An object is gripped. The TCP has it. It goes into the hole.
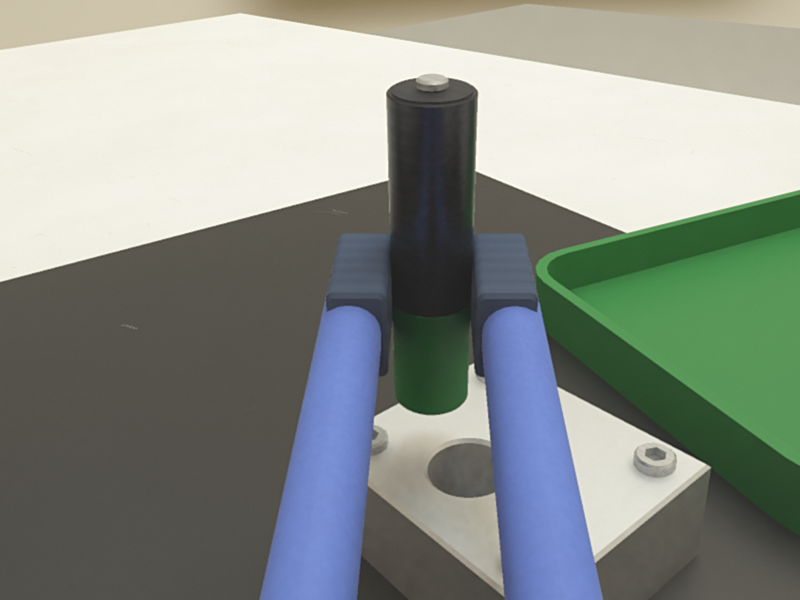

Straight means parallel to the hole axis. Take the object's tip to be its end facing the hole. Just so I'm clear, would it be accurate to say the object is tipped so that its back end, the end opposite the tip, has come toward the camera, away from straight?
Yes
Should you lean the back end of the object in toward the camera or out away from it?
away
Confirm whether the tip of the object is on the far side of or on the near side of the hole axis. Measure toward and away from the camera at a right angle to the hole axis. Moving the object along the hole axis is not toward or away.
Far side
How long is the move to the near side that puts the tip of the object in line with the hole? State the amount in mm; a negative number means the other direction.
+4.2
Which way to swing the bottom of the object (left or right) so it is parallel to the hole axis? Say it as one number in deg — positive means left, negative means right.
-3
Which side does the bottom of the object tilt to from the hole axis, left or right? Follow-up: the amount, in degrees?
3° left
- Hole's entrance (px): (468, 466)
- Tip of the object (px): (431, 393)
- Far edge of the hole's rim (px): (466, 440)
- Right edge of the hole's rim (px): (510, 464)
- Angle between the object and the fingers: 90°
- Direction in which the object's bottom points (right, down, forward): [0.01, 0.85, 0.53]
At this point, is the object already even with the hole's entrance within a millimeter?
No
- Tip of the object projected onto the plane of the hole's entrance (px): (434, 448)
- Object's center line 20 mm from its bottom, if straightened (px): (423, 267)
